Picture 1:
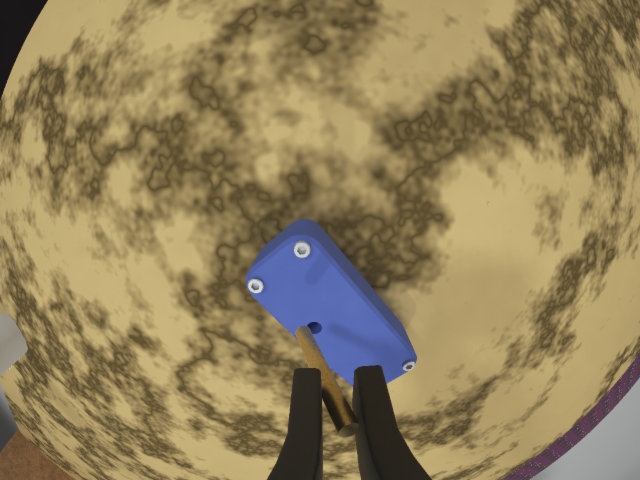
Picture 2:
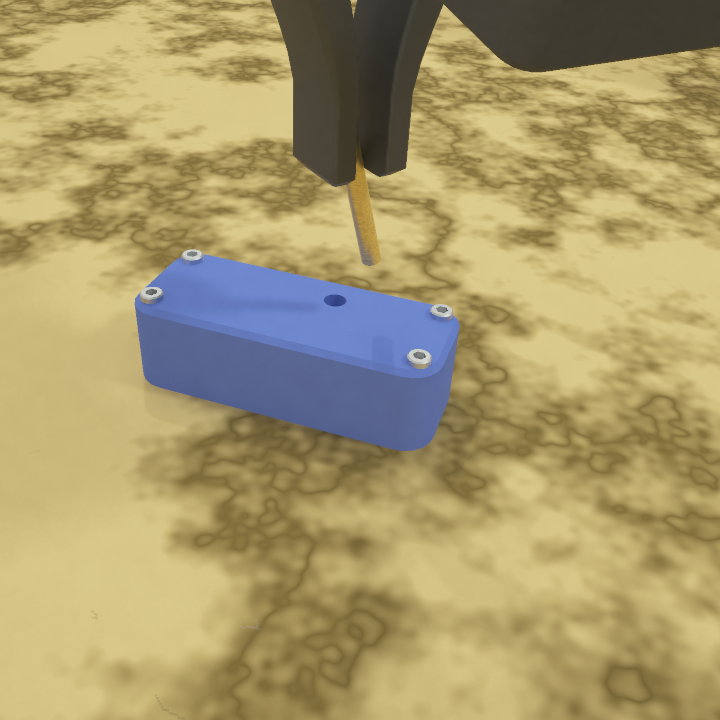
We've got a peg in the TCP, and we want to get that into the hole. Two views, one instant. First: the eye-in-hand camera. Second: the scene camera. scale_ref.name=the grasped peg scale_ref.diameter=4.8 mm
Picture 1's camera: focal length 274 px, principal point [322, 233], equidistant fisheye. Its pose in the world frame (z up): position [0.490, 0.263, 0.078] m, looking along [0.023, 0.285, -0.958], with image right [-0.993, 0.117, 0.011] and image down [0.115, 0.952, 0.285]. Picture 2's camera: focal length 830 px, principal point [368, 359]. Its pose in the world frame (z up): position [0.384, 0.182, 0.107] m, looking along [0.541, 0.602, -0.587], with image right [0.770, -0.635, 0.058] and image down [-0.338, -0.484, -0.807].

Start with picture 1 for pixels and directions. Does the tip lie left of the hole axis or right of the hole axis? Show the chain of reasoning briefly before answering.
Tip at [302, 332], hole at [314, 328]
Gap along the axis ≈ 16.8 mm
Pushed straight in, it lands at [305, 304]
Its miss has a component of 10.2 px left
Scale that way ≈ 2.68 px/mm
Offset = 10.2 / 2.68 = 3.8 mm
Final answer: Left
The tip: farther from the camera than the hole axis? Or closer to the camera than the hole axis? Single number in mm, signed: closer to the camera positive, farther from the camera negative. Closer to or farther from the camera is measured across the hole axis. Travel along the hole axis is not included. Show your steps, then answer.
Picture 1: tip at [302, 332], hole at [314, 328]
Picture 2: tip at [371, 259], hole at [335, 300]
Let g be the gap along the axis, d the offset away from picture 1's camera, and s the offset to the right in picture 1
s ≈ -3.8 mm
In picture 1 it looks 1.4 mm out along the axis: 0.59 g + 0.81 d + 0.02 s = 1.4
In picture 2 it looks 10.3 mm out along the axis: 0.85 g + 0.47 d - 0.25 s = 10.3
Solving: g = 16.7 mm, d = -10.4 mm
Final answer: 10.4
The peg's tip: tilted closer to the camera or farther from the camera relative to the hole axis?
Farther
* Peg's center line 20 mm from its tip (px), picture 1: [321, 373]
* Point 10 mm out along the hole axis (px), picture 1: [313, 344]
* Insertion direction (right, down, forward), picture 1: [-0.01, -0.29, 0.96]
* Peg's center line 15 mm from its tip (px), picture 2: [361, 209]
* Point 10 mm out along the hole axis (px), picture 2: [336, 266]
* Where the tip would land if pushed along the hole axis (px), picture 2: [367, 317]
